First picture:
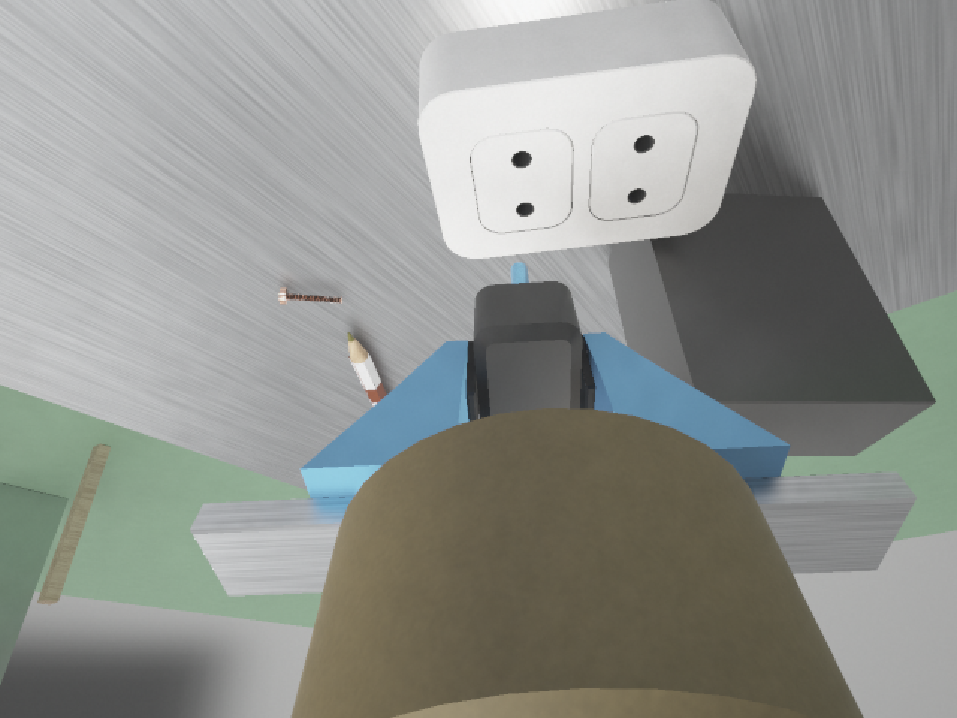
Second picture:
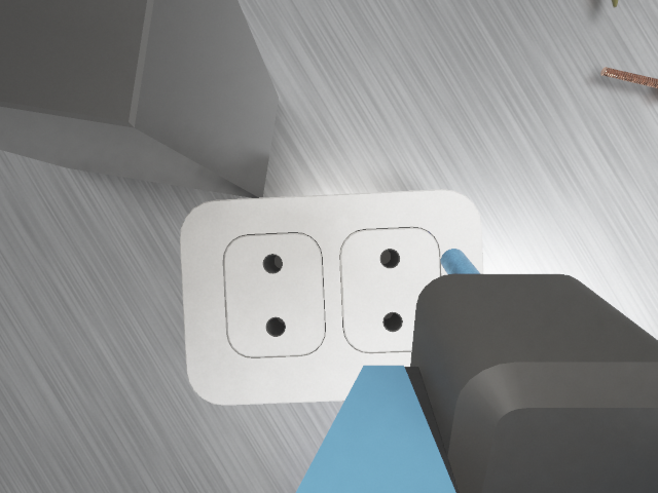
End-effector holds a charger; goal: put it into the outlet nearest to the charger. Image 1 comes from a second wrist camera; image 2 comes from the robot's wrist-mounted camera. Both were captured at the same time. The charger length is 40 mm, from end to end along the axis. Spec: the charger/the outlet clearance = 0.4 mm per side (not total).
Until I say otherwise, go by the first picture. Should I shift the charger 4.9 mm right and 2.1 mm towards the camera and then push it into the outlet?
No. Tilt the charger's back end 21.2° away from the camera, pivoting on its tip. Roll it 3.1° counterclockwise, as seen from its back end. Then make that move, and push it straight in.
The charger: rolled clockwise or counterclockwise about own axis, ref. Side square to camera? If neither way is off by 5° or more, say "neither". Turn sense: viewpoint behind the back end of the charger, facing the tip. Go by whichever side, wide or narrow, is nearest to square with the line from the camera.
neither
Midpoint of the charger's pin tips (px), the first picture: [520, 301]
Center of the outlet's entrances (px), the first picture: [523, 185]
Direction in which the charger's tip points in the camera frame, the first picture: [0.00, -0.58, 0.81]
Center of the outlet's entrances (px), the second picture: [391, 290]
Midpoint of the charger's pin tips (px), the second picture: [446, 304]
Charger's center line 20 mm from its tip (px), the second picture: [485, 376]
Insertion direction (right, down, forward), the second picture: [0.02, -0.01, 1.00]
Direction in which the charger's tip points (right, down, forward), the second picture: [-0.01, -0.37, 0.93]
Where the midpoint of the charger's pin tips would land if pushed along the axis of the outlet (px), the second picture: [407, 282]
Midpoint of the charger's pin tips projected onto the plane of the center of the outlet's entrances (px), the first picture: [508, 193]
